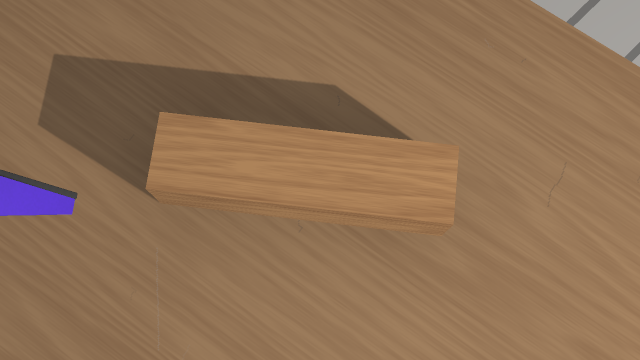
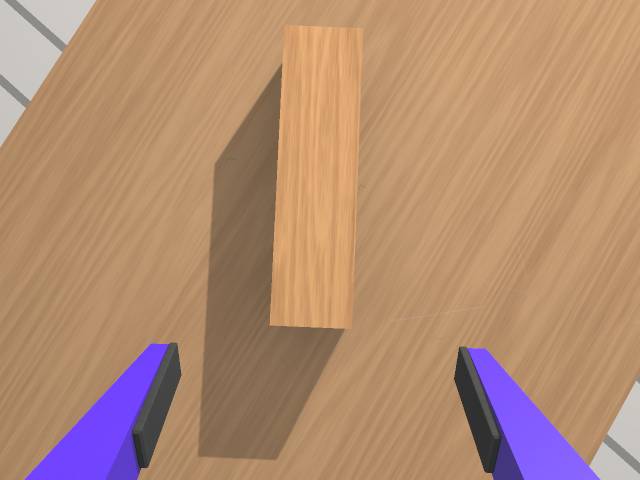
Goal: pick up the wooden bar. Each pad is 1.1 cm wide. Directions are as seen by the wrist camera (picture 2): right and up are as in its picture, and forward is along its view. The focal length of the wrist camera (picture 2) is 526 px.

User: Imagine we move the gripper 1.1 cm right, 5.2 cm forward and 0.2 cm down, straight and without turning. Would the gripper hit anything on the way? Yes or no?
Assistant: No

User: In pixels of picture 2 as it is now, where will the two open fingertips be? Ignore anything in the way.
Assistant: (247, 332) and (449, 335)

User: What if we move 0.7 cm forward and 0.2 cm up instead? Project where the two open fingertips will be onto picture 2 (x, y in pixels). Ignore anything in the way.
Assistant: (186, 345) and (450, 349)

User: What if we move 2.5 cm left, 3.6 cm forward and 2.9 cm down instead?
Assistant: (133, 419) and (354, 423)
